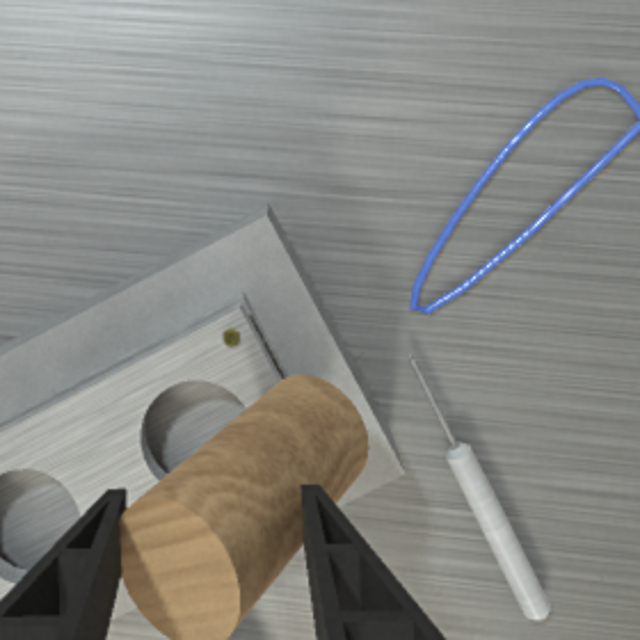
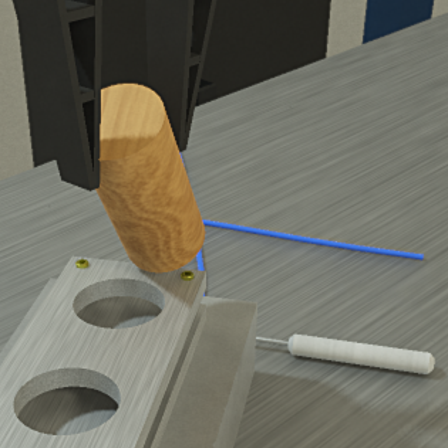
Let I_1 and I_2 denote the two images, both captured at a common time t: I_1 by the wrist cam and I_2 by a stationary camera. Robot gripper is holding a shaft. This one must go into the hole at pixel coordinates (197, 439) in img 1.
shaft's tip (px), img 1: (314, 431)
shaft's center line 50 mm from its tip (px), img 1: (204, 542)
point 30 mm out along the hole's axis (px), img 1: (184, 489)
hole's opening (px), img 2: (118, 302)
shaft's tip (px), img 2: (164, 237)
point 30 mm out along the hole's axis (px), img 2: (114, 221)
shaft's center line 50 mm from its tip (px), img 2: (126, 144)
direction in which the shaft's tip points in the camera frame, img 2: [0.23, 0.47, 0.86]
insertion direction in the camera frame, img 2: [0.02, 0.82, 0.58]
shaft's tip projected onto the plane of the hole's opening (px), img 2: (165, 261)
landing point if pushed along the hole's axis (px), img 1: (312, 417)

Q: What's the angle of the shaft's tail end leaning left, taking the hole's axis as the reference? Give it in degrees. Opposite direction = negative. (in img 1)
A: 27

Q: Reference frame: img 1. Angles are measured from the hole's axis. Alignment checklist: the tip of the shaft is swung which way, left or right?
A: right

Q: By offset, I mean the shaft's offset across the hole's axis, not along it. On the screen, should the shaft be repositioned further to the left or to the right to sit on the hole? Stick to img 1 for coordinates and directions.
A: It should be repositioned further to the left.

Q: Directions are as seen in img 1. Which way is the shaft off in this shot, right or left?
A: It's off to the right.

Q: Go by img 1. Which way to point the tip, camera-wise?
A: Away from the camera.

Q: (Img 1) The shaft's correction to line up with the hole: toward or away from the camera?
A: Away

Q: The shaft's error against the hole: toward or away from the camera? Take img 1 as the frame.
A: Toward

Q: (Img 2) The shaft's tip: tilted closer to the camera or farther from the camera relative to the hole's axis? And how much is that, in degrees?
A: farther, 26°

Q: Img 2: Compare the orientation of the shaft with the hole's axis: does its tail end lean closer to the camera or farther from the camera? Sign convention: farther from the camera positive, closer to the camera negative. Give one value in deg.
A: -26
